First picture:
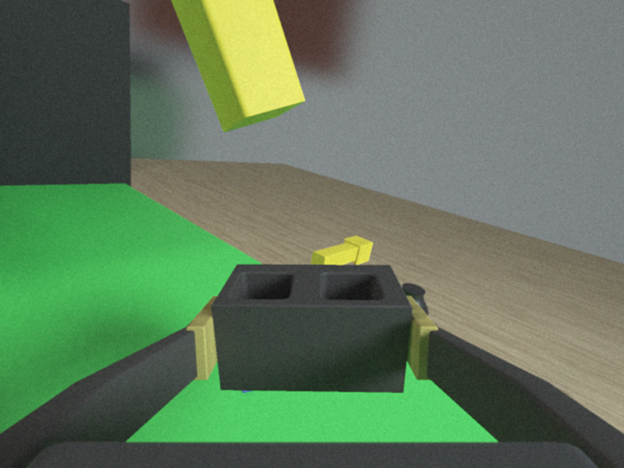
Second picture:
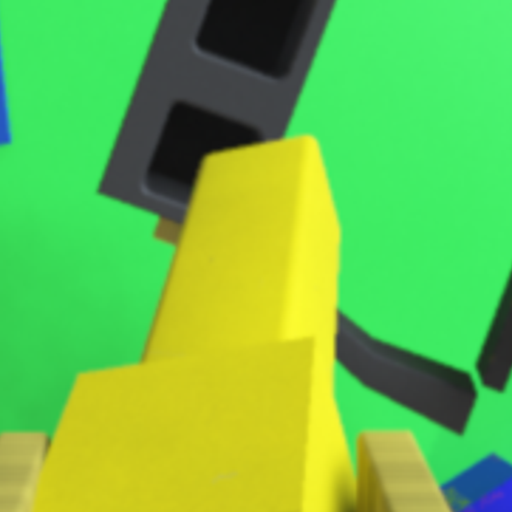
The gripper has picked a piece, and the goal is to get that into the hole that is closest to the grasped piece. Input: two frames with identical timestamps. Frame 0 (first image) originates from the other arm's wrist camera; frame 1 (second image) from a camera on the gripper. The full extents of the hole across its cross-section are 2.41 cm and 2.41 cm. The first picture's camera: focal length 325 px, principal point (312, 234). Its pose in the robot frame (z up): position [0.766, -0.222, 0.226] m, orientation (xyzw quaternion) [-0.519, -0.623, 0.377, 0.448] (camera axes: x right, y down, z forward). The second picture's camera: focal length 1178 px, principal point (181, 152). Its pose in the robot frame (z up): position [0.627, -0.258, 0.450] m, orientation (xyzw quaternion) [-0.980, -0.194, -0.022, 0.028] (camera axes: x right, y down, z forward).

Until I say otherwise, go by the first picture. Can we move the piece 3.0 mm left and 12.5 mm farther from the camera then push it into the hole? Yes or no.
No. Swing the piece's back end 18° right and 5° closer to the camera, pivoting on its tip. Twist it 35° clockwise, as seen from its back end. Then make that move, and slide it straight in.
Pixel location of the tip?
(262, 117)
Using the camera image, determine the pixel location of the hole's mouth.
(263, 284)
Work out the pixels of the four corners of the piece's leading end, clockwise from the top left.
(221, 133), (244, 117), (307, 99), (277, 117)
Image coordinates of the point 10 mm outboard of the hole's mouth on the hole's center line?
(262, 262)
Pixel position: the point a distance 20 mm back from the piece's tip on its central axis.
(239, 52)
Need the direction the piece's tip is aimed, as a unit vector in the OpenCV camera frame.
[0.32, 0.91, 0.26]
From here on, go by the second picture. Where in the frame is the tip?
(270, 198)
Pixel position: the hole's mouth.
(201, 160)
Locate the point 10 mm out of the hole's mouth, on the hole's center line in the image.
(202, 165)
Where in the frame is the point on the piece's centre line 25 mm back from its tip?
(260, 260)
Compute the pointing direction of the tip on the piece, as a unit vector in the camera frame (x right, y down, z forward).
[0.14, -0.39, 0.91]
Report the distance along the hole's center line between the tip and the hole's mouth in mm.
66.6 mm
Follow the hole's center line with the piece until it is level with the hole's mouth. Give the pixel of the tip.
(253, 157)
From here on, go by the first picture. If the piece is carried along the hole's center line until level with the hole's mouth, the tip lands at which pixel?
(271, 297)
